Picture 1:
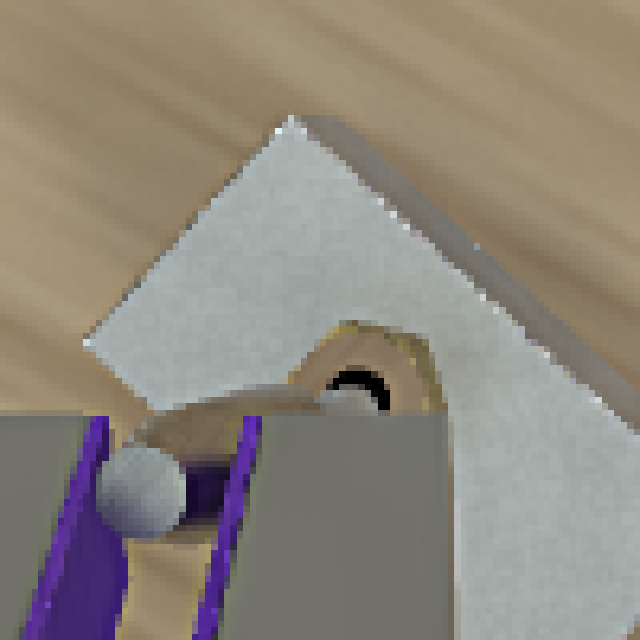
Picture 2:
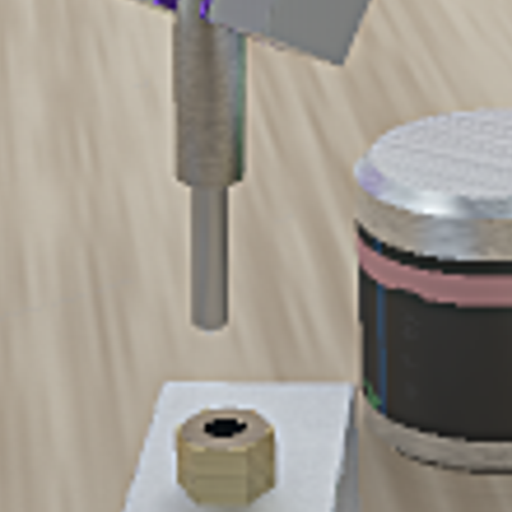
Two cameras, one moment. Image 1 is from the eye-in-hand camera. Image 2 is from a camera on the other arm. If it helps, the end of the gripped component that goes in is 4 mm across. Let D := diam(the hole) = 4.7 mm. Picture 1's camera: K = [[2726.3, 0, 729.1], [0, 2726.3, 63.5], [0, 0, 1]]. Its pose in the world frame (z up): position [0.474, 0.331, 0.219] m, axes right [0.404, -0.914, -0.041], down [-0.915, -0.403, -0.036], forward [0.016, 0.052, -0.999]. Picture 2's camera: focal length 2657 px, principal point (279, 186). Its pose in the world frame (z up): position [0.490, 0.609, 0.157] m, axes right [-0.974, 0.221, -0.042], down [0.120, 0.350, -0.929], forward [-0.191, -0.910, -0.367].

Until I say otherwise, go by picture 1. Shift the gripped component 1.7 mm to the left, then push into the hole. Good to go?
No. Swing the gripped component's rear end 4.9 deg to the right, pivoting on its tip. Then make that move, and guide it straight in.
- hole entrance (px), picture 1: (357, 400)
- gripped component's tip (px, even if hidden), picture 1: (352, 416)
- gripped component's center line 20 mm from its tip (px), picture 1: (263, 448)
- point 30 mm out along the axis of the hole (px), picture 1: (268, 444)
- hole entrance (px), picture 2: (224, 428)
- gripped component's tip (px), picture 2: (209, 325)
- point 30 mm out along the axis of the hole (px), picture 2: (210, 169)
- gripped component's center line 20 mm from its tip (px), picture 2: (209, 155)
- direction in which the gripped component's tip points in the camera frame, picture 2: [-0.01, 0.90, 0.43]
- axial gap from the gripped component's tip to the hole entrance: 11.6 mm
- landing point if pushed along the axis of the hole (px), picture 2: (215, 422)
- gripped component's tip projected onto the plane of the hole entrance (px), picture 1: (382, 400)

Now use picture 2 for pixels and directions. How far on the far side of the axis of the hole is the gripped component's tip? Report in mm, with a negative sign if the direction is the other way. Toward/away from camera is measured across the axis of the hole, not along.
1.4
